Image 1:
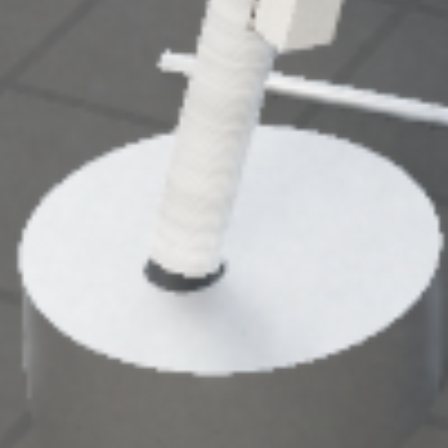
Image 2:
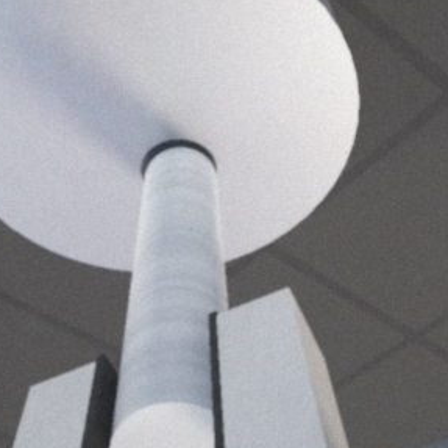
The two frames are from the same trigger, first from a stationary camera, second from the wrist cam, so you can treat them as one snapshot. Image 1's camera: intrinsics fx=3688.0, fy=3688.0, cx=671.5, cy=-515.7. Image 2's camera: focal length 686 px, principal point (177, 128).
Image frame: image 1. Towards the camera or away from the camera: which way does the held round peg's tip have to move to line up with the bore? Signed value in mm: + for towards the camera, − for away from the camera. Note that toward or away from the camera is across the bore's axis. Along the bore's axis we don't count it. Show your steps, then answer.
Image 1: tip at (184, 254), bore at (185, 267)
Image 2: tip at (180, 180), bore at (178, 169)
Let g be the gap along the axis, d the offset away from image 1's camera, and s the offset to the right in image 1
s ≈ 0.0 mm
In image 1 it looks 2.2 mm out along the axis: 0.81 g + 0.58 d = 2.2
In image 2 it looks 0.3 mm across the axis (right is positive): -0.99 d + 0.16 s = 0.3
Solving: g = 2.9 mm, d = -0.3 mm
So: -0.3
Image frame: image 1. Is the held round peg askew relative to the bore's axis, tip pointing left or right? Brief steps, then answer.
Tip at (184, 254)
30 mm back along its center line: (224, 97)
If it were straight, that would be at (179, 100)
The difference has a component of 44.9 px right
At about 6.21 px/mm, that's 44.9 / 6.21 = 7.2 mm
Its back end leans asin(7.2 / 30) = 14° that way, so its tip points left
So: left
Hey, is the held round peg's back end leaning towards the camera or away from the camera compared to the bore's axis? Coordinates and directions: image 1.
away
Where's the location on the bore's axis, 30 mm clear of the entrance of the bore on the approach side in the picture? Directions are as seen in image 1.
(179, 115)
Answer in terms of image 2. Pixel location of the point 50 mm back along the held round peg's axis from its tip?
(176, 388)
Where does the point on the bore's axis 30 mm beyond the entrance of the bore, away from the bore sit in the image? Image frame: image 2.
(180, 304)
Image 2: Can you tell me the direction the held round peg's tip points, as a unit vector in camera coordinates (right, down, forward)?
[0.01, -0.37, 0.93]
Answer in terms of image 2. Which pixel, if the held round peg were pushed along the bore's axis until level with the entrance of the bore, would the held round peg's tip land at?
(180, 169)
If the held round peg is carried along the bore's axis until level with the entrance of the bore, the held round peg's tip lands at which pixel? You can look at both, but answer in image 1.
(185, 269)
